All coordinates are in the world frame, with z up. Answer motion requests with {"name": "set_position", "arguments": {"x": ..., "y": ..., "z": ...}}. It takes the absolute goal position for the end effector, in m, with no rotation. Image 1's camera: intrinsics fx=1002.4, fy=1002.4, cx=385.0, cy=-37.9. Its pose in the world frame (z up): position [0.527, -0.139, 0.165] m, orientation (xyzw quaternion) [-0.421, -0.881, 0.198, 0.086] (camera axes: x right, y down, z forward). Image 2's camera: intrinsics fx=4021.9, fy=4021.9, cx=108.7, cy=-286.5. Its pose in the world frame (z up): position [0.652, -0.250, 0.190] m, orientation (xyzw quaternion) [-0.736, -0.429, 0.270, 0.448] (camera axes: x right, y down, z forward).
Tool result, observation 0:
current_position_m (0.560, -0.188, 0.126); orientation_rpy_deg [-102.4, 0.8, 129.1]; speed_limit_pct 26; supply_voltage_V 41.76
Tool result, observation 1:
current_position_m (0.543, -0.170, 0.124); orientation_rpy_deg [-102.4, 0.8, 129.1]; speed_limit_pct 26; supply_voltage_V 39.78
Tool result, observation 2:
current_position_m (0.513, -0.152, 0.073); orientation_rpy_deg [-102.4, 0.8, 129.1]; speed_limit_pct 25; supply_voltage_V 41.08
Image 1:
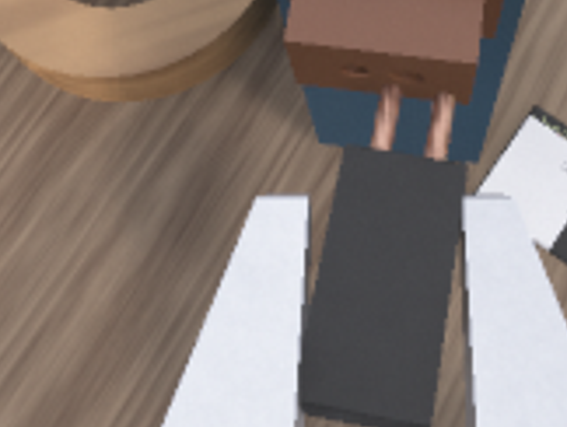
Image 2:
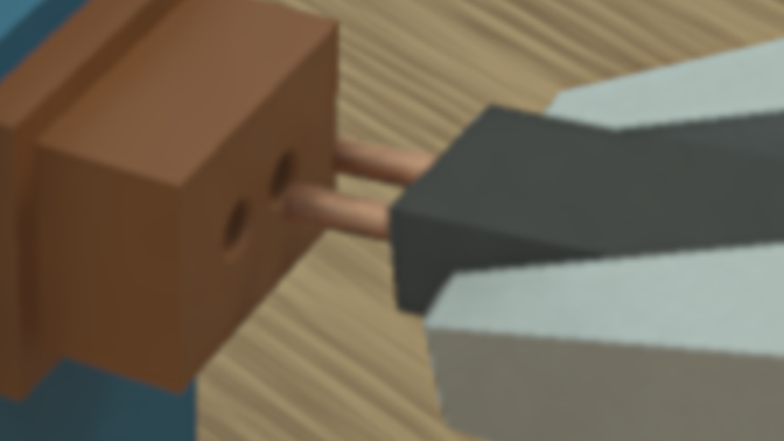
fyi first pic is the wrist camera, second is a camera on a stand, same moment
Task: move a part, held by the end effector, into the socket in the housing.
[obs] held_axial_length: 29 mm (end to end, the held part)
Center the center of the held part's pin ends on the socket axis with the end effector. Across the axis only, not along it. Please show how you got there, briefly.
Now at (0.513, -0.152, 0.073)
Move by (0.002, -0.003, 0.000)
x: 0.513 + 0.002 = 0.515
y: -0.152 - 0.003 = -0.155
z: 0.073 + 0.000 = 0.073
Final answer: {"name": "set_position", "arguments": {"x": 0.515, "y": -0.155, "z": 0.073}}

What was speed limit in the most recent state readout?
25%

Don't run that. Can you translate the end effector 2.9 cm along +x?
{"name": "set_position", "arguments": {"x": 0.542, "y": -0.152, "z": 0.073}}
